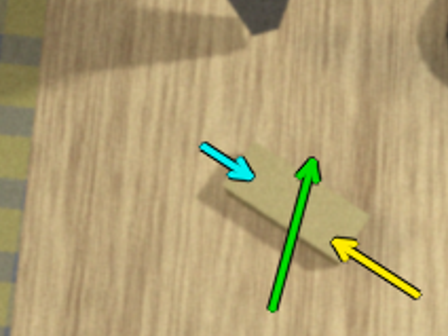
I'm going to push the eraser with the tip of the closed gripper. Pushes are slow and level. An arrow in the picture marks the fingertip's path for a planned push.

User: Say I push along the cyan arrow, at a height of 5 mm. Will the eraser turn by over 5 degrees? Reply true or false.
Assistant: false

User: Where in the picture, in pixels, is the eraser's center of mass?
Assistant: (296, 205)

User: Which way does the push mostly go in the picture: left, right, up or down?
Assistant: right

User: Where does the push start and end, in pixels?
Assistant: From (203, 146) to (249, 176)
